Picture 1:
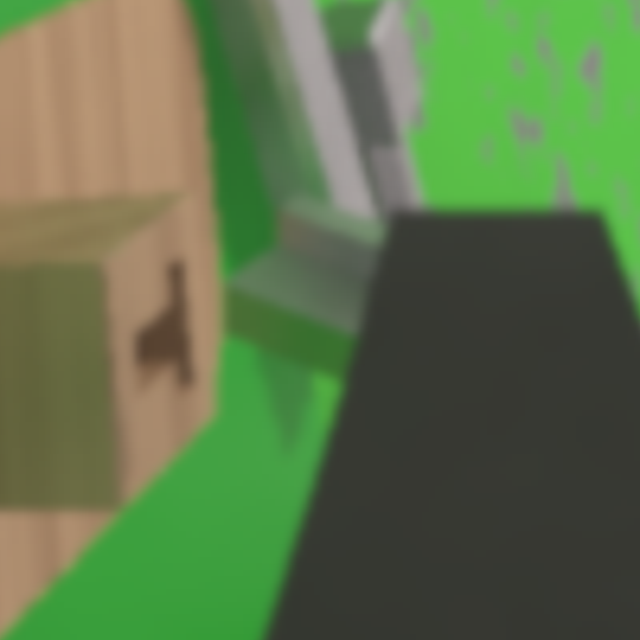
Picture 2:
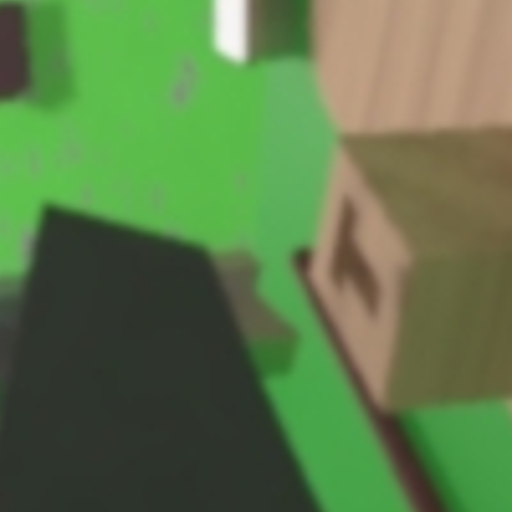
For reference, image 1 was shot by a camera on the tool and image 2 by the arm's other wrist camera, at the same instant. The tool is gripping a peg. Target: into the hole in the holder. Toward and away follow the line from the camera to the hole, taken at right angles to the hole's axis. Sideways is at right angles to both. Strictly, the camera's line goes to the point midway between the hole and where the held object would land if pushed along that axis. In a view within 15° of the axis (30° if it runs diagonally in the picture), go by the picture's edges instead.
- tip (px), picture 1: (257, 277)
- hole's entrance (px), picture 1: (163, 341)
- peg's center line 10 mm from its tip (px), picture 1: (356, 316)
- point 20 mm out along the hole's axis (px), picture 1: (390, 333)
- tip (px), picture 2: (268, 322)
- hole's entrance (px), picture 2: (357, 268)
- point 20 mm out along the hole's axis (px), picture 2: (175, 282)
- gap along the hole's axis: 9.4 mm
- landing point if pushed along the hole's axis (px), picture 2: (353, 314)
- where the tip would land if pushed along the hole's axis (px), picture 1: (152, 282)
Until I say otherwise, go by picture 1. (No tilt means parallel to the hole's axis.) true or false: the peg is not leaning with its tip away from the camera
false
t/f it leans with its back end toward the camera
true
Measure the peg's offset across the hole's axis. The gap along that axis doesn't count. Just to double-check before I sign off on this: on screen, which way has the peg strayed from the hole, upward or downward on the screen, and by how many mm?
Upward, 4.2 mm
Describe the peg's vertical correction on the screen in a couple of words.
Move it down
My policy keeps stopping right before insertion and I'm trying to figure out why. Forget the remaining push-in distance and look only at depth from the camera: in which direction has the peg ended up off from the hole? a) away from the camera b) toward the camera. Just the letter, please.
b
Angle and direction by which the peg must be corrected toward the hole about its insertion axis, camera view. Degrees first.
8.2° clockwise
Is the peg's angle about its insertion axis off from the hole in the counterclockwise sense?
Yes.
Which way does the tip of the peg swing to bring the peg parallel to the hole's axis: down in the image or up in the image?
down
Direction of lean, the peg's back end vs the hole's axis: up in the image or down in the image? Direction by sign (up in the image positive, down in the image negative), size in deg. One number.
-17.3
